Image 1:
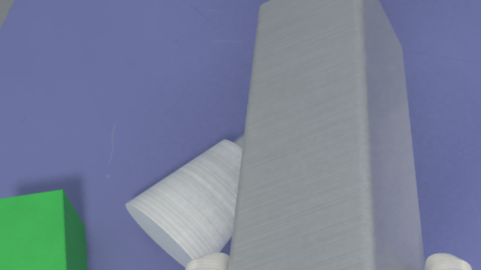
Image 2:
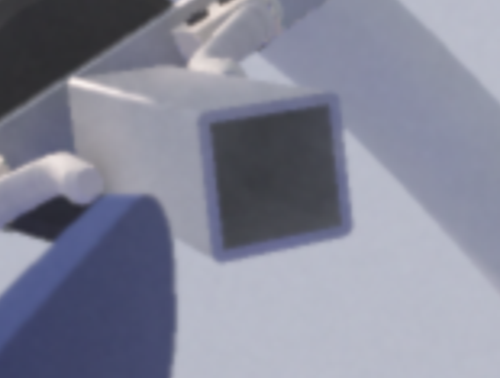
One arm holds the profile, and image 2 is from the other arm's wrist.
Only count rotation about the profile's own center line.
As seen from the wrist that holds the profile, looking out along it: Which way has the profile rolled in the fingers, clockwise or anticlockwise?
anticlockwise

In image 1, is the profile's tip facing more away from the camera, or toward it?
away

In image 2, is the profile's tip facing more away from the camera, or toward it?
toward
